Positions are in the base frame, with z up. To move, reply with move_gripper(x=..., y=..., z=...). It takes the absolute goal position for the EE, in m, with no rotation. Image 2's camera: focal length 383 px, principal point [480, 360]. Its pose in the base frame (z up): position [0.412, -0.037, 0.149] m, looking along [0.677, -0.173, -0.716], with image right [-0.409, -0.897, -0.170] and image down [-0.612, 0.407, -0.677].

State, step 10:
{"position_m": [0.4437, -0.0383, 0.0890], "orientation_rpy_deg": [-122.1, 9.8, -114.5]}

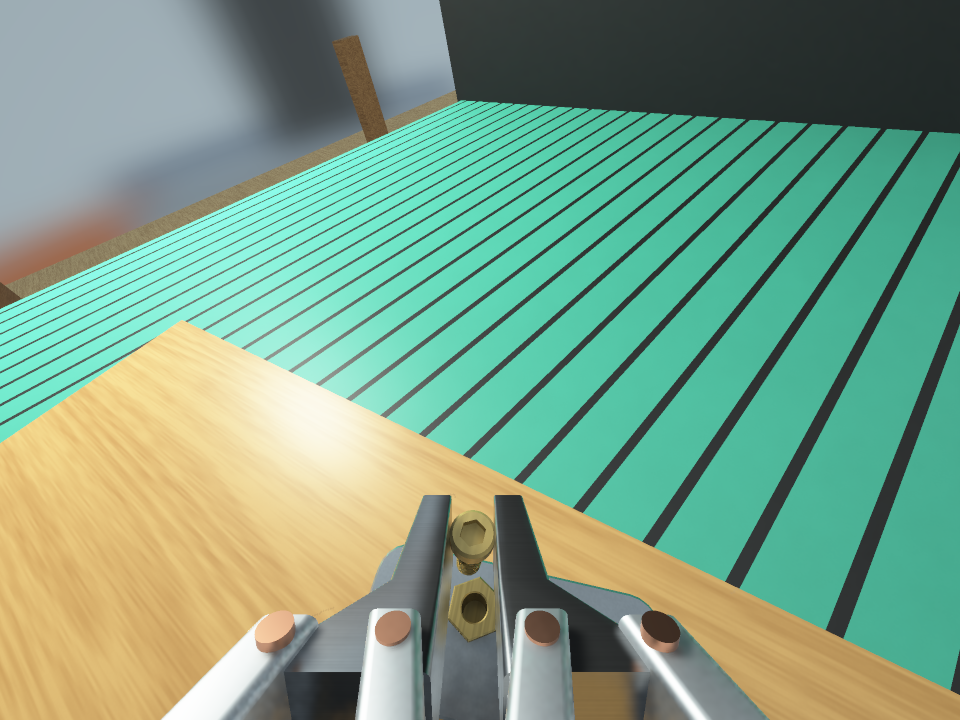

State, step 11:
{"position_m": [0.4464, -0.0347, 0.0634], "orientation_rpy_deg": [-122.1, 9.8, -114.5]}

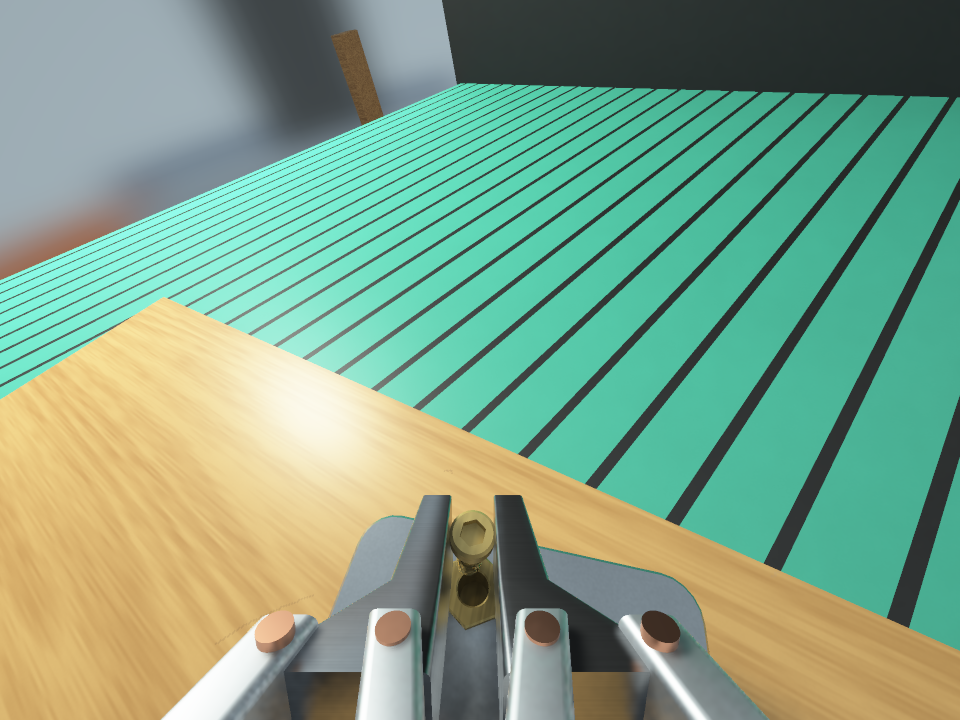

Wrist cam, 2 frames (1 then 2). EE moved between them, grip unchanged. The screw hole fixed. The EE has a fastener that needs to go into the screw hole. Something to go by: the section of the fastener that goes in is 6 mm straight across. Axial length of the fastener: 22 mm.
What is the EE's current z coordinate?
0.0634 m
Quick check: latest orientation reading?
[-122.1, 9.8, -114.5]
